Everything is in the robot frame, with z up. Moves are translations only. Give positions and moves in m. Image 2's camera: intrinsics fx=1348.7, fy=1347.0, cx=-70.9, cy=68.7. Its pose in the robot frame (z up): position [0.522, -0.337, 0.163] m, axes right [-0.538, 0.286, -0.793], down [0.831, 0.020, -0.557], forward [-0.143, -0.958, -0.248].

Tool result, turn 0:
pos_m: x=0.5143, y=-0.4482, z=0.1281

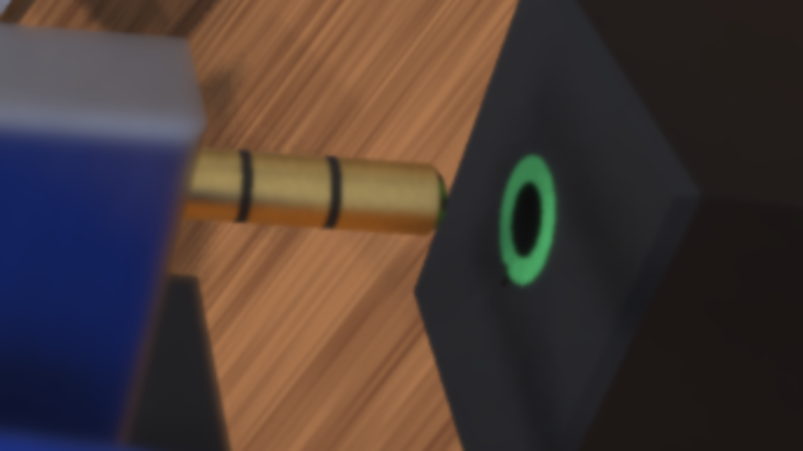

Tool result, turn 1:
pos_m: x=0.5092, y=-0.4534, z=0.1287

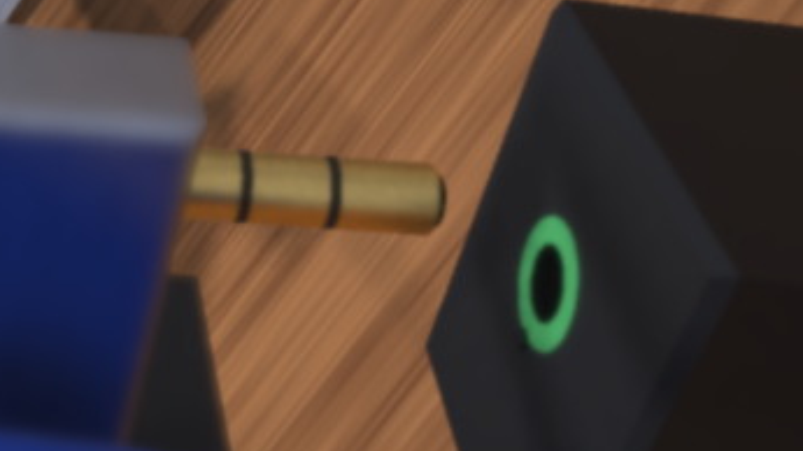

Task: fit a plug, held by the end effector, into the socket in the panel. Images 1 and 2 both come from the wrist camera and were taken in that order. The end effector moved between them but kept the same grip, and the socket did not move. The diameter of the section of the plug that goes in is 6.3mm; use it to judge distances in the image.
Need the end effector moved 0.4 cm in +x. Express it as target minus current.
x=0.0040, y=0.0000, z=0.0000
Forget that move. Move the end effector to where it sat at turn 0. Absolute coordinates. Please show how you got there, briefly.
Now at x=0.5092, y=-0.4534, z=0.1287
Move by x=0.0051, y=0.0052, z=-0.0006
x: 0.5092 + 0.0051 = 0.5143
y: -0.4534 + 0.0052 = -0.4482
z: 0.1287 - 0.0006 = 0.1281
Answer: x=0.5143, y=-0.4482, z=0.1281
